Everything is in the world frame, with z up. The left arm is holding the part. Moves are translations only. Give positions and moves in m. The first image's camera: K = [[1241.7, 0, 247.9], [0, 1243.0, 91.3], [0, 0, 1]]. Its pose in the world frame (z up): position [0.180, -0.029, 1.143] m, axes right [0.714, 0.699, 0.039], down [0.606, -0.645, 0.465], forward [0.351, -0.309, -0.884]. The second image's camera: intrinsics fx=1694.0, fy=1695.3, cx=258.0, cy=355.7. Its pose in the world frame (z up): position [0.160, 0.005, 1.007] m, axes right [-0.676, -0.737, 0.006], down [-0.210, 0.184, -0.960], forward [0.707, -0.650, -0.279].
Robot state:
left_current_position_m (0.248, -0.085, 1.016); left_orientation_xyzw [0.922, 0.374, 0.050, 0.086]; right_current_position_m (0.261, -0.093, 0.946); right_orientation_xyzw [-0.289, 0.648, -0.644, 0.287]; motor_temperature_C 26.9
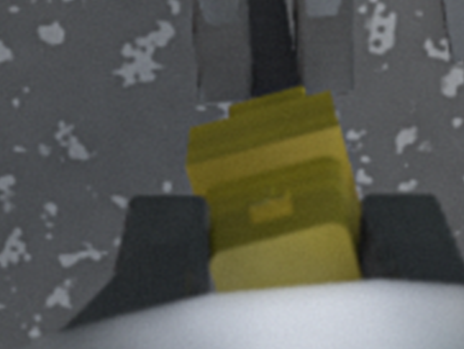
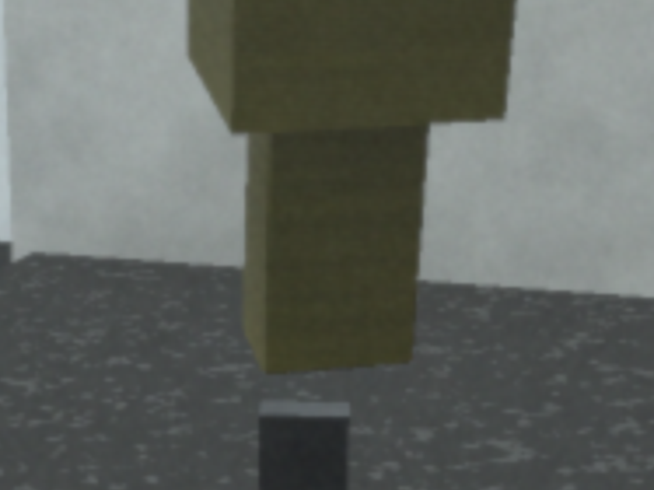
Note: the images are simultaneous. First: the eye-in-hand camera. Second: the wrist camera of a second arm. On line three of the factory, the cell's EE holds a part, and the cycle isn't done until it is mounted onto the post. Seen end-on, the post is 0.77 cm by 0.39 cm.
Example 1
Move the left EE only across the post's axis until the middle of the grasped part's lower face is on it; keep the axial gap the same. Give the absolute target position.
(0.252, -0.086, 1.016)
